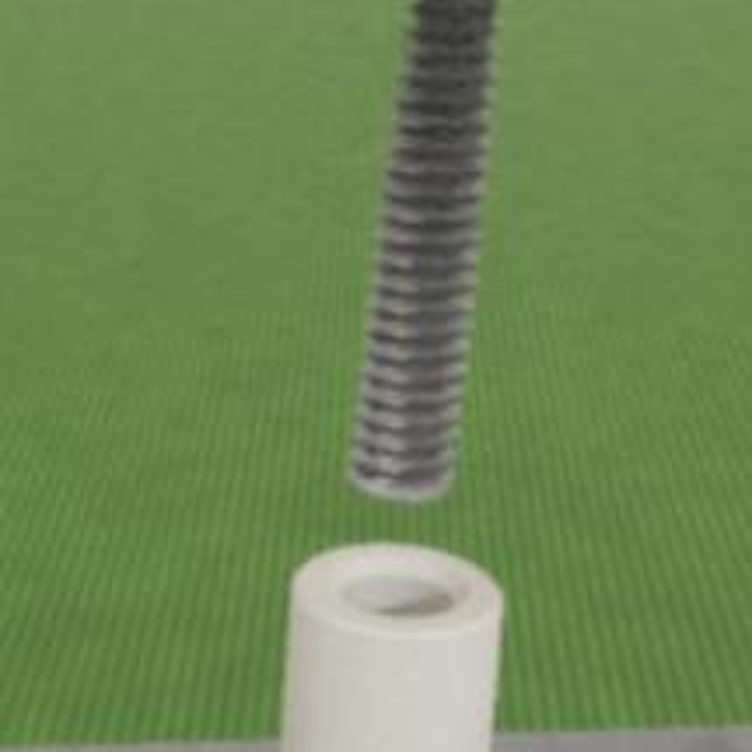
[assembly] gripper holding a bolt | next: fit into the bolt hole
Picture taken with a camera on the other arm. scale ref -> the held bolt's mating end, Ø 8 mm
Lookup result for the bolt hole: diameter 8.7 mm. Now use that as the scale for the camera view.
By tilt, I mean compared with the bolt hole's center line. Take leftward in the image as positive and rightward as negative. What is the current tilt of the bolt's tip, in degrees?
2.2°
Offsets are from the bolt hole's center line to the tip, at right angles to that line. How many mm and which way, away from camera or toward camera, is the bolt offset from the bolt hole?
1.3 mm toward the camera.
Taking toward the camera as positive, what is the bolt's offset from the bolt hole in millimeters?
1.3 mm
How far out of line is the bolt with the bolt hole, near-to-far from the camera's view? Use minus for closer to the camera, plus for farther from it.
-1.3 mm
